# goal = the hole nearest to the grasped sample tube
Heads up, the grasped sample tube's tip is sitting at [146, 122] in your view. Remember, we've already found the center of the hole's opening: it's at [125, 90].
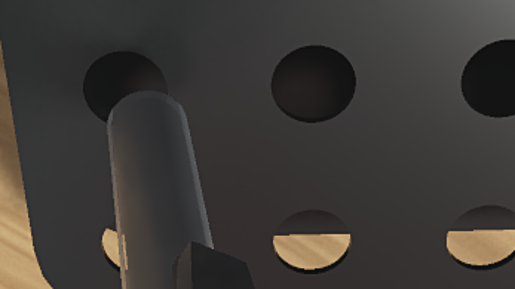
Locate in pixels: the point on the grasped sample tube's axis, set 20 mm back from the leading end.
[156, 188]
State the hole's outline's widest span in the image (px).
85
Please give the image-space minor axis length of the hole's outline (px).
76
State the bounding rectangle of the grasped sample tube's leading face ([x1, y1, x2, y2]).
[111, 91, 182, 152]
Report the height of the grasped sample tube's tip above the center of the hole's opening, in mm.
12.5
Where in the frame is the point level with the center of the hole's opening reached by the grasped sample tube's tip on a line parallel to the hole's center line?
[151, 90]
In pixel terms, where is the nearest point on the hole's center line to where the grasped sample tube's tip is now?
[118, 121]
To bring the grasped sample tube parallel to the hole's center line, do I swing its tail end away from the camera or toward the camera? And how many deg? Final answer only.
2° toward
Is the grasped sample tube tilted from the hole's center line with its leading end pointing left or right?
left
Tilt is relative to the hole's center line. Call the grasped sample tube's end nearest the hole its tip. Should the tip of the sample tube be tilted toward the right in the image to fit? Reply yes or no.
yes
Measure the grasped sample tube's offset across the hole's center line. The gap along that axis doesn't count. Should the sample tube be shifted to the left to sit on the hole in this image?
Yes
